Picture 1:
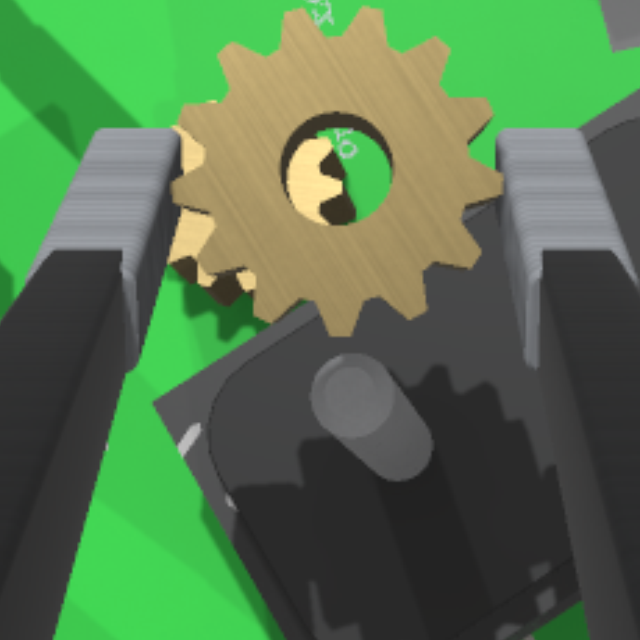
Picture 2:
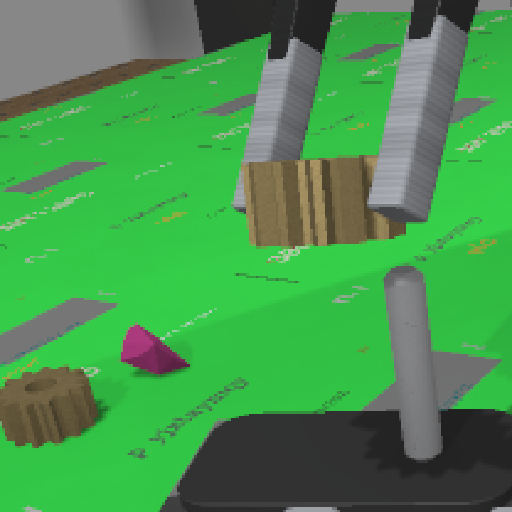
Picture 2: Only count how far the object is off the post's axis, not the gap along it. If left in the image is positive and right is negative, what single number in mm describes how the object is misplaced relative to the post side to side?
+15.8 mm
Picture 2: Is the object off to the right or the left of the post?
It's off to the left.
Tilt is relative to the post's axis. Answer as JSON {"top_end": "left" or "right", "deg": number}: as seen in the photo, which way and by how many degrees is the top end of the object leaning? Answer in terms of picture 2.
{"top_end": "right", "deg": 3}
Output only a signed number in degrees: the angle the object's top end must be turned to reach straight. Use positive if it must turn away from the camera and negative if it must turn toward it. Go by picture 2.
-14
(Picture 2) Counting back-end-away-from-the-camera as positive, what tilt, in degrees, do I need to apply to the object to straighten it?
-14 degrees
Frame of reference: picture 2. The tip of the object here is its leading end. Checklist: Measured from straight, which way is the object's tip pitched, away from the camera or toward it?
The tip is pitched 14° toward the camera.
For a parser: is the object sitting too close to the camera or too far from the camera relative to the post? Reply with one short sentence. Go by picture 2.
It is too close to the camera.
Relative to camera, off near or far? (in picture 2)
Near
